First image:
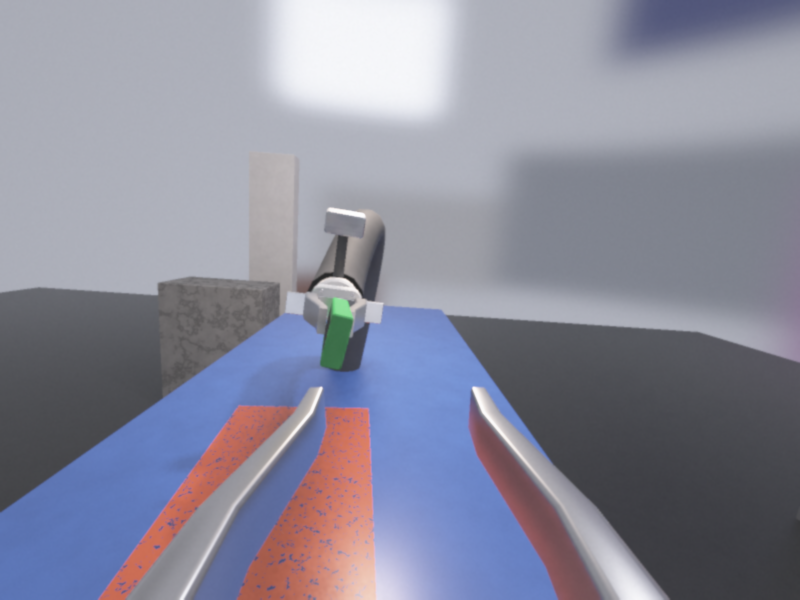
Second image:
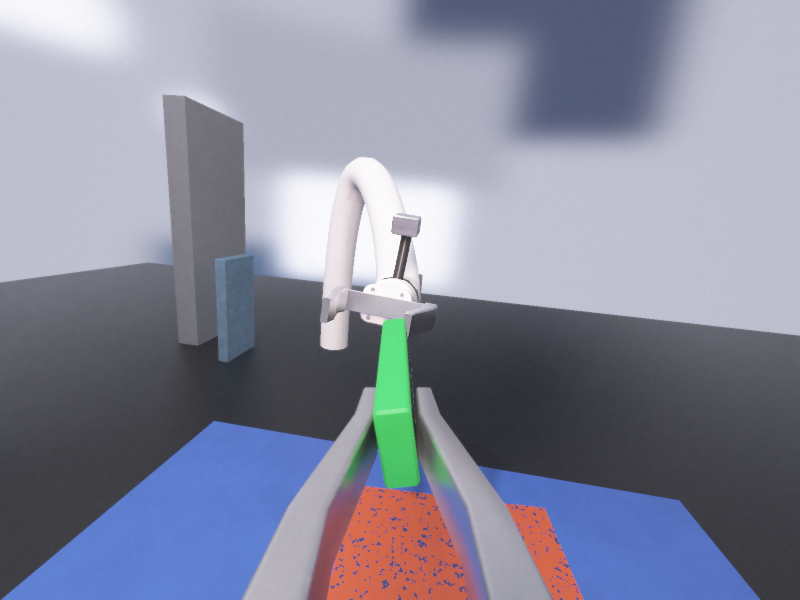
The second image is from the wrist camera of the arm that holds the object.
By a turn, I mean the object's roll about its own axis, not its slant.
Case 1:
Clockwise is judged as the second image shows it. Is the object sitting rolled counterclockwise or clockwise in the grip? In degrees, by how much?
counterclockwise, 7 degrees
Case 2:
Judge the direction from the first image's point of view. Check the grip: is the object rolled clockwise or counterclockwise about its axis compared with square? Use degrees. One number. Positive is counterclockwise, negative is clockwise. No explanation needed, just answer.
-7
